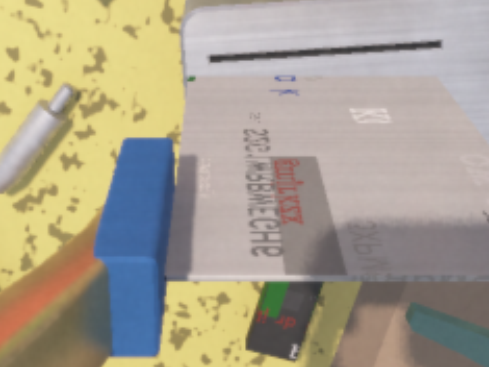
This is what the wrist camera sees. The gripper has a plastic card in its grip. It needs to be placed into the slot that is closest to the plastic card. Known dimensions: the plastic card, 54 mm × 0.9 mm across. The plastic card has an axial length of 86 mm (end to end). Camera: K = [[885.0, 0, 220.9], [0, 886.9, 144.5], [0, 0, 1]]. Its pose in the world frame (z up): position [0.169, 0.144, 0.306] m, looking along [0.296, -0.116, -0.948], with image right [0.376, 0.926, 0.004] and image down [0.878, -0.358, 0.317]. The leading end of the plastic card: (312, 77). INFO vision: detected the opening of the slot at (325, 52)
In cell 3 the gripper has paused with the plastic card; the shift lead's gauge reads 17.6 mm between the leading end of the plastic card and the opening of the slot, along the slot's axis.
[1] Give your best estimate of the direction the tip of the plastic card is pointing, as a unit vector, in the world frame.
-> [-0.05, 0.02, -1.00]
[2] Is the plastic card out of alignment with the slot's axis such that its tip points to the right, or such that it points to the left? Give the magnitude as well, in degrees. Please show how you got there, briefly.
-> Tip at (312, 77)
50 mm back along its center line: (341, 167)
If it were straight, that would be at (343, 152)
The difference has a component of 1.3 px to the left
At about 6.07 px/mm, that's 1.3 / 6.07 = 0.2 mm
Its tail end leans asin(0.2 / 50) = 0° that way
So: 0 deg
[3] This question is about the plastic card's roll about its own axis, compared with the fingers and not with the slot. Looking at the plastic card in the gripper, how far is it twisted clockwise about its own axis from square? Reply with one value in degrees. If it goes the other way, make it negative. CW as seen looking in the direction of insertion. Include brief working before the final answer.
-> Across its tip, its midline runs from (194, 77) to (429, 77)
Square in the fingers, that would run from (194, 77) to (429, 77)
So it's rolled about 0°
So: 0
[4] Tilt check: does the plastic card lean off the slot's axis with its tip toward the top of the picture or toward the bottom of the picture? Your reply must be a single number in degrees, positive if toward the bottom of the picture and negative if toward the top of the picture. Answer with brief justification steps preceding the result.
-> Tip at (312, 77)
50 mm back along its center line: (341, 167)
If it were straight, that would be at (343, 152)
The difference has a component of 15.4 px toward the bottom of the picture
At about 5.74 px/mm, that's 15.4 / 5.74 = 2.7 mm
Its tail end leans asin(2.7 / 50) = 3° that way, so its tip points toward the top of the picture
So: -3
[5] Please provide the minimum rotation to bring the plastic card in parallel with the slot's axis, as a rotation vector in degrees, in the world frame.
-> [-1, -3, 0]
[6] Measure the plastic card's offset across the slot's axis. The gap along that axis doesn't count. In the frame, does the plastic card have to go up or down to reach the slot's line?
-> It has to go up in the frame.
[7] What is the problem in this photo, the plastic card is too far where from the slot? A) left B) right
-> A
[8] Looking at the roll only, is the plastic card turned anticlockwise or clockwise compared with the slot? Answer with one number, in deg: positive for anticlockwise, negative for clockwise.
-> -4
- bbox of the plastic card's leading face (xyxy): [194, 75, 429, 79]
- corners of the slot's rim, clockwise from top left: (212, 56), (437, 42), (437, 48), (213, 63)
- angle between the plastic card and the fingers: 0 deg
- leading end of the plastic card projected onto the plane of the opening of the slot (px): (304, 59)
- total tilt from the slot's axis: 3 deg
